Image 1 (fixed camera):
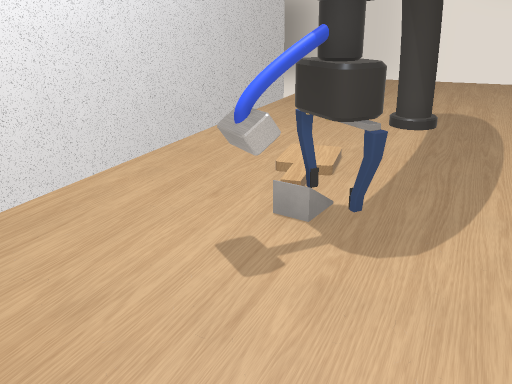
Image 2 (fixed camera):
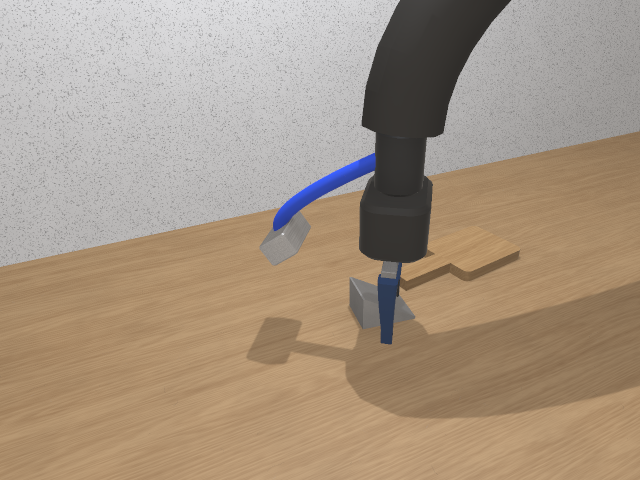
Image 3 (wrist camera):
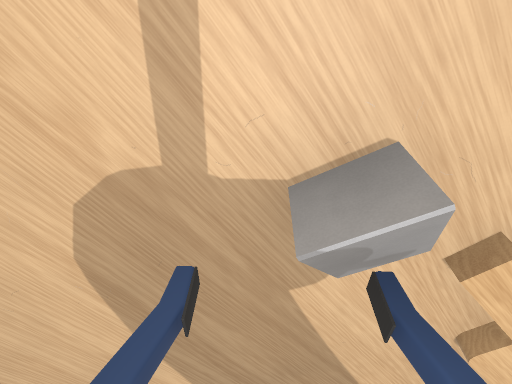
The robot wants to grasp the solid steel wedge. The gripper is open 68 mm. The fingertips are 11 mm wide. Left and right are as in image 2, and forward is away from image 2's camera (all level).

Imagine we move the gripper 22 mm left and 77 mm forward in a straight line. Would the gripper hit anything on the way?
Yes.
